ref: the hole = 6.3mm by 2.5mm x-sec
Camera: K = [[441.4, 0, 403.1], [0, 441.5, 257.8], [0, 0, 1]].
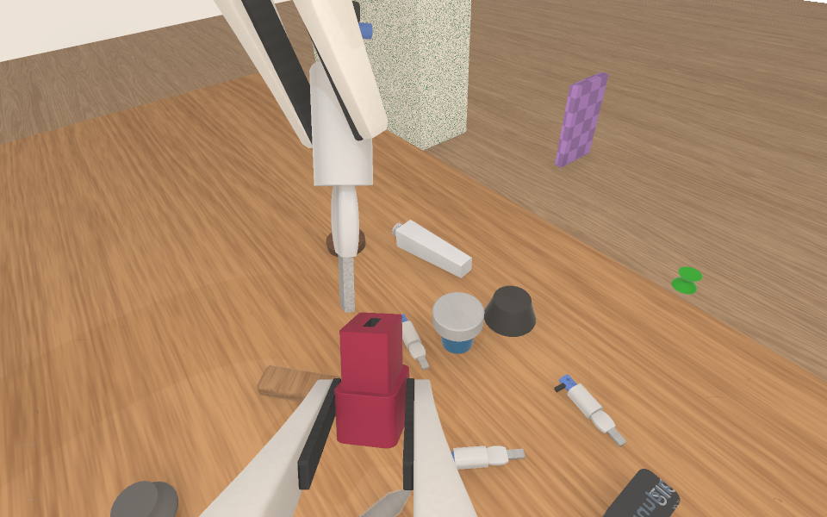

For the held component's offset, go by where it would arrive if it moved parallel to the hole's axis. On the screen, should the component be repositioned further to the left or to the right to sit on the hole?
It should be repositioned further to the right.
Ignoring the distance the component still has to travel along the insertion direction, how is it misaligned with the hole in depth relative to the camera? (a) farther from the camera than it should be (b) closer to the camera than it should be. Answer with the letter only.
b
